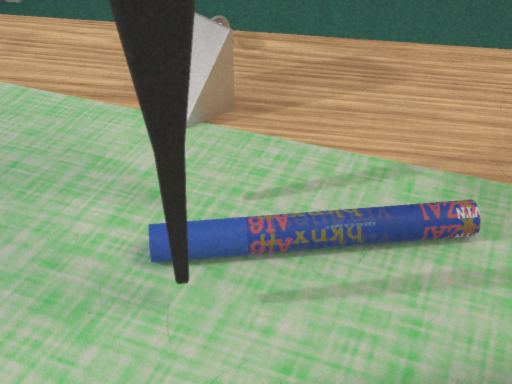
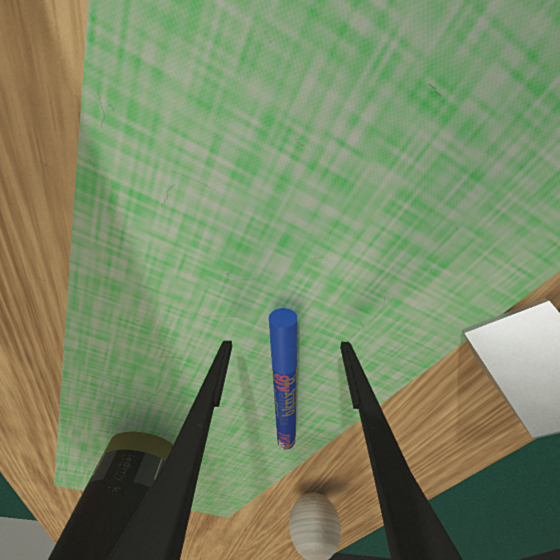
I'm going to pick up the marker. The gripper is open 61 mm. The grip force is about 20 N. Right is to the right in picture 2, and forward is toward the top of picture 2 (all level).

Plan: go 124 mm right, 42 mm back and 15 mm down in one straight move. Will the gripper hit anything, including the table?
Yes
